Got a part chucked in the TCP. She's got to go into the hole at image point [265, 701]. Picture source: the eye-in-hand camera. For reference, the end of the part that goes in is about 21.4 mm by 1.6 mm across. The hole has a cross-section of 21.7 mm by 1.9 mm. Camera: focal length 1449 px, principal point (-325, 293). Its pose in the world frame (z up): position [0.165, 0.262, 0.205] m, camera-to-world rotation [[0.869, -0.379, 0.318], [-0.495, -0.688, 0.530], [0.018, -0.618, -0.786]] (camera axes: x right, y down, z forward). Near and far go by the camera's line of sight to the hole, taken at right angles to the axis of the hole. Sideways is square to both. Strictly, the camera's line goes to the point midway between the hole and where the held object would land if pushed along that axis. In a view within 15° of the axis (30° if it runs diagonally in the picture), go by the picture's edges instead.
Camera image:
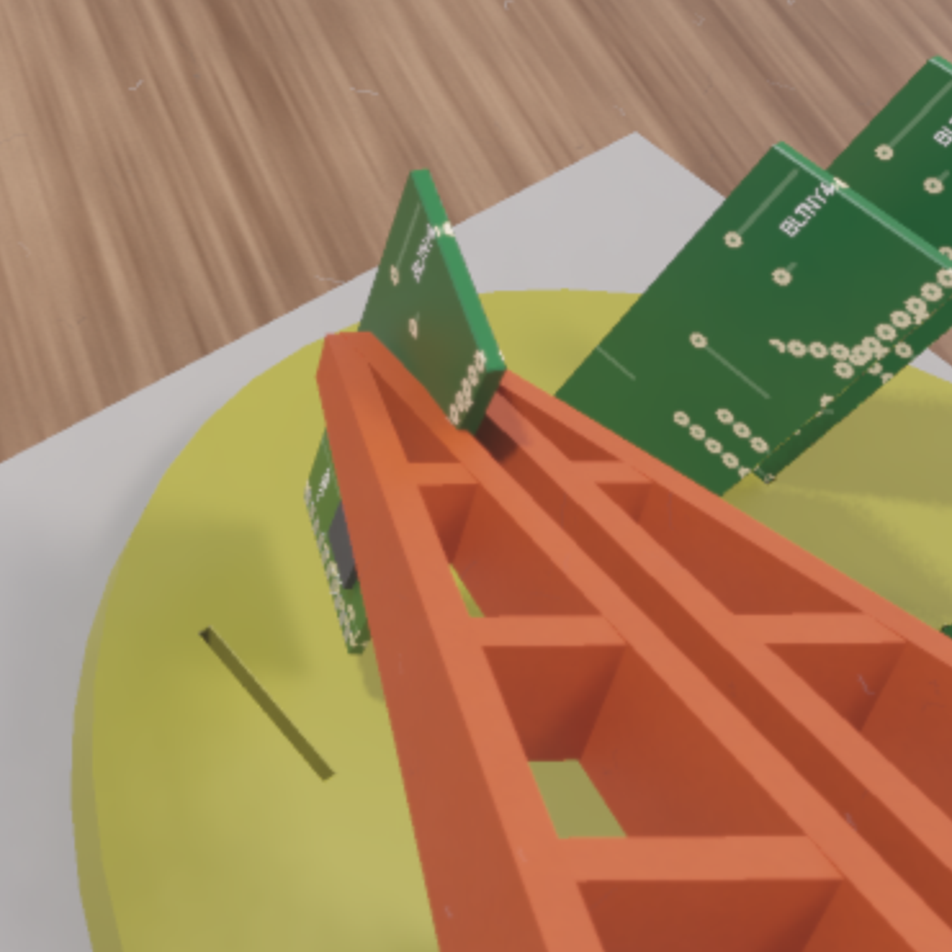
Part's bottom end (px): (331, 572)
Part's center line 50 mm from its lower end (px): (415, 366)
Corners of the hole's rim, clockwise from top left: (199, 633), (210, 626), (335, 773), (324, 781)
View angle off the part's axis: 25°
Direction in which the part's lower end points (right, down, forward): [0.20, 0.55, 0.81]
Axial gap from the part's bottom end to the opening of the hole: 9.4 mm
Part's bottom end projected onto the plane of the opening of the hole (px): (304, 606)

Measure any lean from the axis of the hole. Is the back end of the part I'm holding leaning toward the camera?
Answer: Yes.

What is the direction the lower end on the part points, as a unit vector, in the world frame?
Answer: [0.23, -0.05, -0.97]

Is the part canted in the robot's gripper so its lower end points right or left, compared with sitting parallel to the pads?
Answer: Right

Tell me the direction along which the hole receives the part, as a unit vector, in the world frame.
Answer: [0.00, 0.00, -1.00]

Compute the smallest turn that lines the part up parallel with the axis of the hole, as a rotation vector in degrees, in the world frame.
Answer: [3, 13, 0]

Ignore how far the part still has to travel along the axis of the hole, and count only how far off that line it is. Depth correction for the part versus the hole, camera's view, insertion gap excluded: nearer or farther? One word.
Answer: nearer

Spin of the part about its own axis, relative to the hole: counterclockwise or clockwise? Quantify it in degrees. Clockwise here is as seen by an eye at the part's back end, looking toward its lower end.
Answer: Clockwise, 29°

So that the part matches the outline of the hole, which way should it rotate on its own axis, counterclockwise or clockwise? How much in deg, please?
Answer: Counterclockwise, 29°

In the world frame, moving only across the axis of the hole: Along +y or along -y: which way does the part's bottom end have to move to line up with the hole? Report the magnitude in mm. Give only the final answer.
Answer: -y, 7.1 mm

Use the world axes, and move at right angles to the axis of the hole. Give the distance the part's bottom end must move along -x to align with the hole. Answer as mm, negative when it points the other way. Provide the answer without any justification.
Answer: 13.6

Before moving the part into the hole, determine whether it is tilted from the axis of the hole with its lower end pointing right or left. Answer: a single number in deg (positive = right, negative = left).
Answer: 6

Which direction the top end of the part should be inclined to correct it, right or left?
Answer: It should be inclined to the right.
